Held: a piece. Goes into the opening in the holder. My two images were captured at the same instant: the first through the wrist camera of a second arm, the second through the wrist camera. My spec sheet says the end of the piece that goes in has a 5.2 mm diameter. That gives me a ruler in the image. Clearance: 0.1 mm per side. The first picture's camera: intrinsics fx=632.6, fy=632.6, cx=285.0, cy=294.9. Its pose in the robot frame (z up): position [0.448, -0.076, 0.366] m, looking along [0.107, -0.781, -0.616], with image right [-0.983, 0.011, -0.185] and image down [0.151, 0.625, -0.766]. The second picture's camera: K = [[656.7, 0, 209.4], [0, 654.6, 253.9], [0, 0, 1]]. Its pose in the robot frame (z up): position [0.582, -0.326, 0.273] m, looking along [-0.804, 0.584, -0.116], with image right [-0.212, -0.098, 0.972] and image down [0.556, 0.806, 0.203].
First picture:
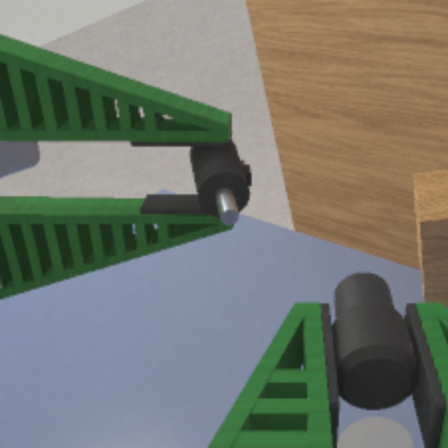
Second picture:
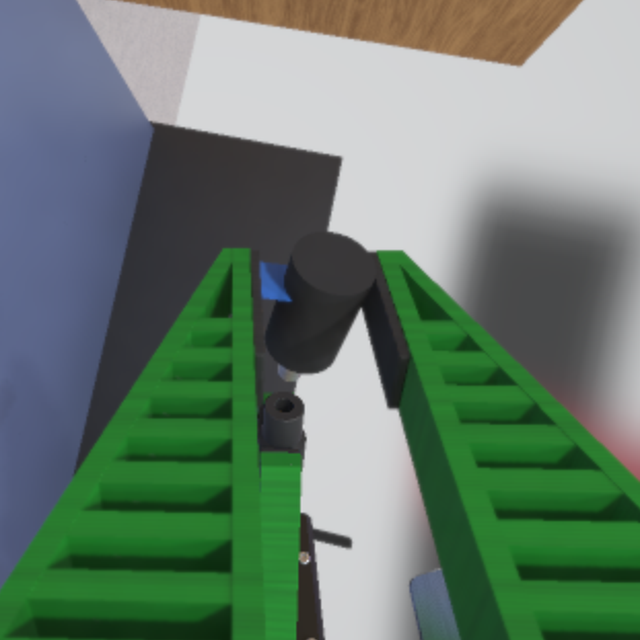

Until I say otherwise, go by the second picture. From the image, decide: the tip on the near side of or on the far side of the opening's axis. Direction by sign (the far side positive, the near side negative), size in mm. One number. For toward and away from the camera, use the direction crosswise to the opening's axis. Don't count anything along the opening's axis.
-31.9
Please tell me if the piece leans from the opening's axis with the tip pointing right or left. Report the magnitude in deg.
Left, 10 degrees
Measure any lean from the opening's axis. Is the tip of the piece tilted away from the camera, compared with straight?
Yes
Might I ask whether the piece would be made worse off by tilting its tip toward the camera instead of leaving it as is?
No
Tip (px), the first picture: [230, 217]
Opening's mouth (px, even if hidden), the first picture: [361, 295]
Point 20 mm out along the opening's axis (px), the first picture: [354, 249]
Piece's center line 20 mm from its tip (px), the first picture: [220, 180]
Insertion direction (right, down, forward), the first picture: [-0.01, 0.54, -0.84]
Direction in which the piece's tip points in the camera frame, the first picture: [0.21, 0.64, -0.74]
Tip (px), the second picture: [289, 371]
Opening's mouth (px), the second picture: [284, 405]
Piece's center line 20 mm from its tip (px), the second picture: [311, 316]
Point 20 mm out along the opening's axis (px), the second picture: [288, 355]
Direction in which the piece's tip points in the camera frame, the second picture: [-0.13, 0.67, 0.73]
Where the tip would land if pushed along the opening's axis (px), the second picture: [277, 499]
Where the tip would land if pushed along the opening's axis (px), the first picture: [212, 309]
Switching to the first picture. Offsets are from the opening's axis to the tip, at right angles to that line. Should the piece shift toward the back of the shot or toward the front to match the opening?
Toward the front
